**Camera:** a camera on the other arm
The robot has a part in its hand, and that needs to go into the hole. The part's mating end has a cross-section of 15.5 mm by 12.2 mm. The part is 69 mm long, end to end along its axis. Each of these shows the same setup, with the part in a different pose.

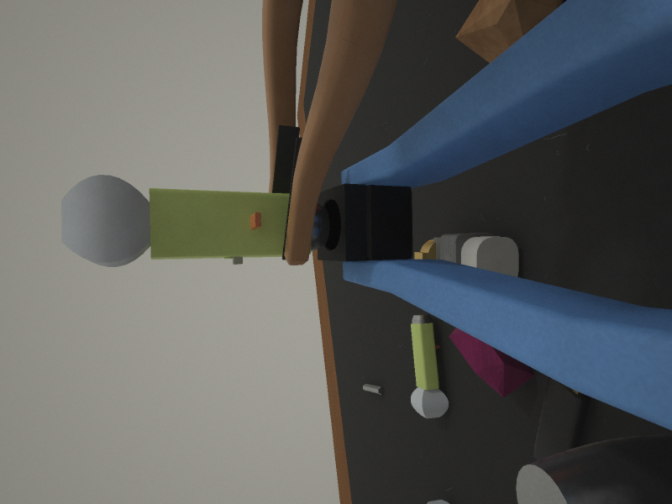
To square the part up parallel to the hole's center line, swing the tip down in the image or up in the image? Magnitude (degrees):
0°

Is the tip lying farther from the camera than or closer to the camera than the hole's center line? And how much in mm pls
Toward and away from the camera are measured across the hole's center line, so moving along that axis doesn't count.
3 mm farther

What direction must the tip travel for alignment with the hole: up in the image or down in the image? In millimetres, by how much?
0 mm

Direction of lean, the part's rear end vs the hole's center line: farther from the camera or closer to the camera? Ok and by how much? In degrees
0°

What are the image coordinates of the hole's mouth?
(329, 224)

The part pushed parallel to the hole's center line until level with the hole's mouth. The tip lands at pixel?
(326, 226)

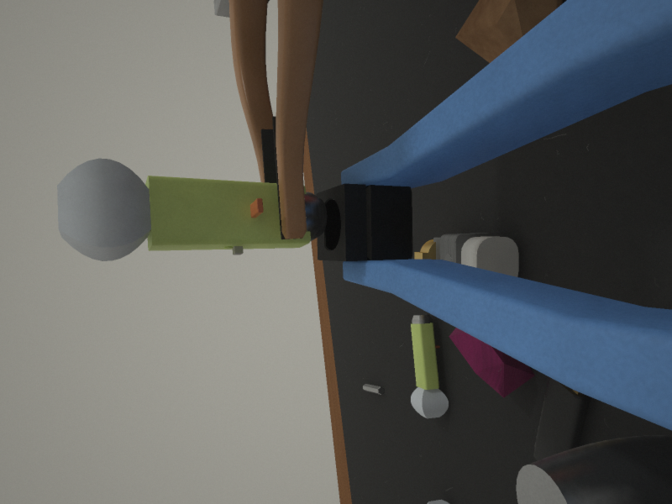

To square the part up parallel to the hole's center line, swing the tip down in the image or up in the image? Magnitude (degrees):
0°

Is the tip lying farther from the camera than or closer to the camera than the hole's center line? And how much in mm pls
5 mm farther

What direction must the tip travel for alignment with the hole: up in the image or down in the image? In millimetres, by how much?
2 mm down

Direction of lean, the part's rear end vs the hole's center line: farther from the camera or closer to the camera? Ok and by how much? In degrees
6° closer

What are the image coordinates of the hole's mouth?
(329, 224)

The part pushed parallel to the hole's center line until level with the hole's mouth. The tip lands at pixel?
(324, 217)

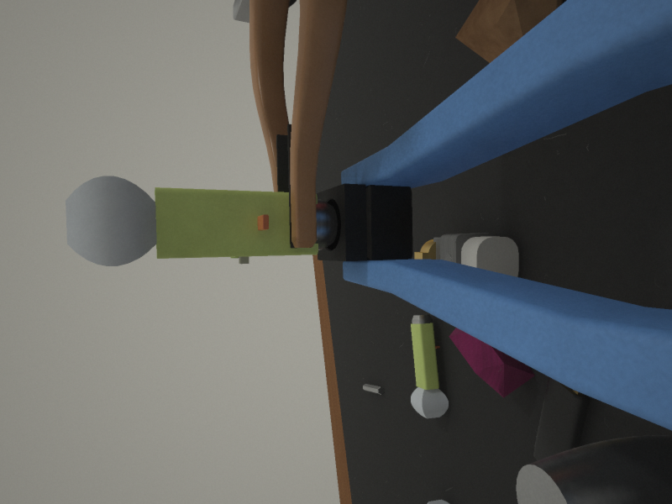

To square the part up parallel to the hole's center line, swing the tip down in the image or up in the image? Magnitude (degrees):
0°

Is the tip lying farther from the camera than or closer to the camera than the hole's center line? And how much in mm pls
0 mm

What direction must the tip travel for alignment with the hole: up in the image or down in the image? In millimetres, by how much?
0 mm

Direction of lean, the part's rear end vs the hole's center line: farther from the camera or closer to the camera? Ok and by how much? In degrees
0°

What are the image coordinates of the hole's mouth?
(329, 224)

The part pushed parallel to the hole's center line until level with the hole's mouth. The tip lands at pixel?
(329, 224)

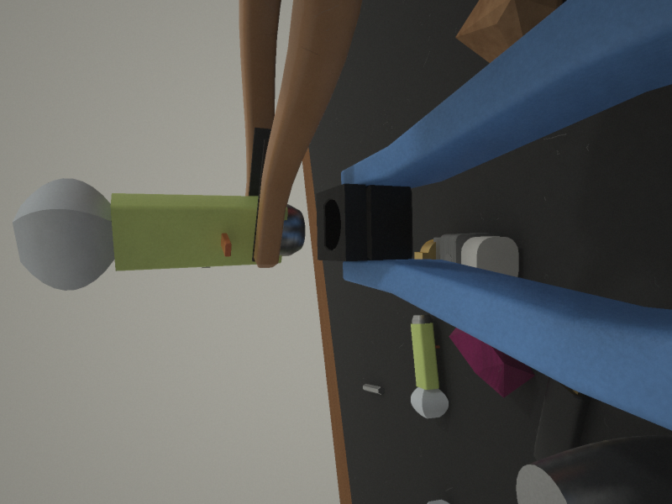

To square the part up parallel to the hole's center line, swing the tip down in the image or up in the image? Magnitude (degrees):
1° down

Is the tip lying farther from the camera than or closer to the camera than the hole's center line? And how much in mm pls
1 mm farther

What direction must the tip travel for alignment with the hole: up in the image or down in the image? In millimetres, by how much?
2 mm up

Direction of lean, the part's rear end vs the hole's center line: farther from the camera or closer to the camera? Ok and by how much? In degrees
1° closer

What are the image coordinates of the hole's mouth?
(329, 224)

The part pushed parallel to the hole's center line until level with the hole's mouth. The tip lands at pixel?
(328, 230)

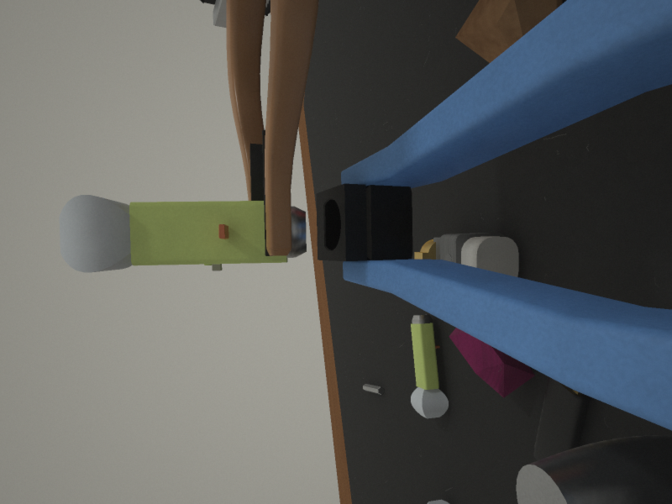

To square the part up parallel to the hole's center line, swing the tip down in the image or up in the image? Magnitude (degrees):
1° down

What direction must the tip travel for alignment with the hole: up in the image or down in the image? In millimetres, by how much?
2 mm up

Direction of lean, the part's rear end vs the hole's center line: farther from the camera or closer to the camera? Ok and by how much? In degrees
20° farther

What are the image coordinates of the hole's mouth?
(329, 224)

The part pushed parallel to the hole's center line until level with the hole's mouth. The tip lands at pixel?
(330, 231)

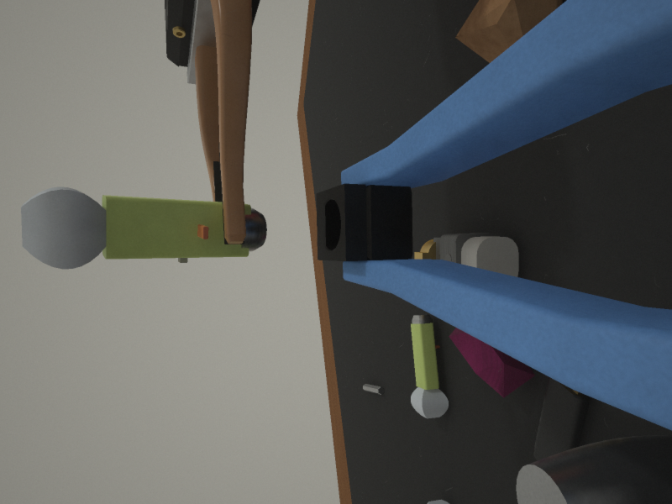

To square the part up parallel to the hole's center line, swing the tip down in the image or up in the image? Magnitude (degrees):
1° up

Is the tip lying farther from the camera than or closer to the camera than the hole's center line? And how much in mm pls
30 mm farther

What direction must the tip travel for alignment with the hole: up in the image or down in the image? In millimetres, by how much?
2 mm up

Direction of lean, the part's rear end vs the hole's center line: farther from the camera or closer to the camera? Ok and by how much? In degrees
11° closer

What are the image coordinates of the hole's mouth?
(329, 224)

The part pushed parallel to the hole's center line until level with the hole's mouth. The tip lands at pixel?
(298, 230)

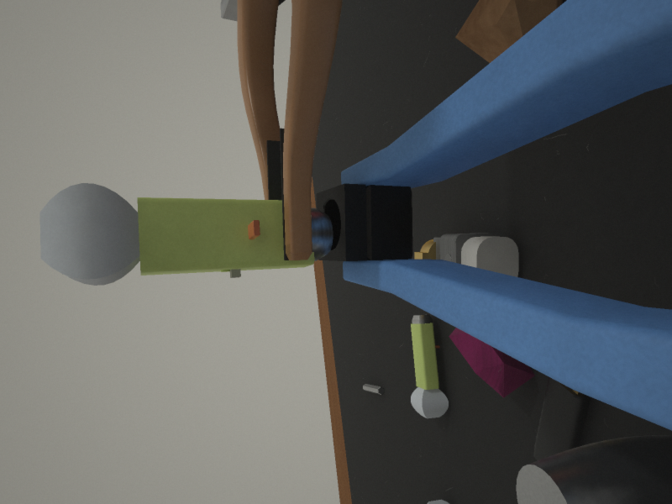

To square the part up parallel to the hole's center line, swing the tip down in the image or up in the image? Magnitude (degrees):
1° down

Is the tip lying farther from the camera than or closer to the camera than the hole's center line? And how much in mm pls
6 mm closer

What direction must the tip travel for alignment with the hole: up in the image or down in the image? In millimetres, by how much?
3 mm up

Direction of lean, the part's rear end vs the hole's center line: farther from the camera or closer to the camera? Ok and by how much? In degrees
1° closer

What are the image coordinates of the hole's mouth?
(329, 224)

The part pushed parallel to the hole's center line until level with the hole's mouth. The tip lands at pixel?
(337, 234)

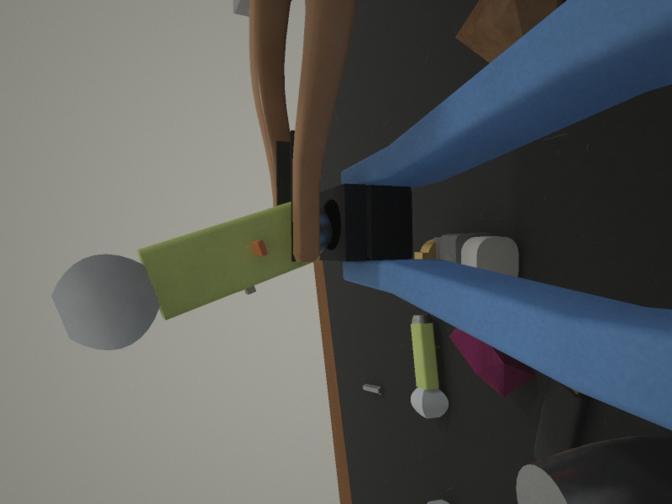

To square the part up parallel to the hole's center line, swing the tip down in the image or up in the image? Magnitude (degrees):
18° down

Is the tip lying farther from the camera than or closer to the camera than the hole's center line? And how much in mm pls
4 mm closer

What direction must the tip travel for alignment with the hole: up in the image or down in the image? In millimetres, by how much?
0 mm

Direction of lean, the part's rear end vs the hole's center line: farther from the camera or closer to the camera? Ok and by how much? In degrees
6° closer

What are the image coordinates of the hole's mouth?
(329, 224)

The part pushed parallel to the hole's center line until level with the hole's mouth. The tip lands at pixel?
(334, 225)
